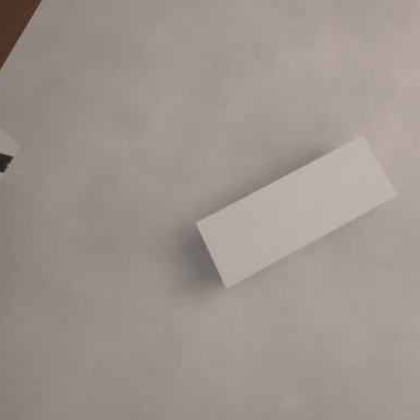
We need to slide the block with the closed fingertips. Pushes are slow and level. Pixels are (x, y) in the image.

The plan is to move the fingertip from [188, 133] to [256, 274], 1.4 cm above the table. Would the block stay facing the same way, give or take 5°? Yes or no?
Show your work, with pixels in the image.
In the image, it goes mostly down.
The center of mass is at [298, 211].
The push's line passes left of the center of mass.
Pushing down, left of the center of mass, turns it counterclockwise.
Answer: No
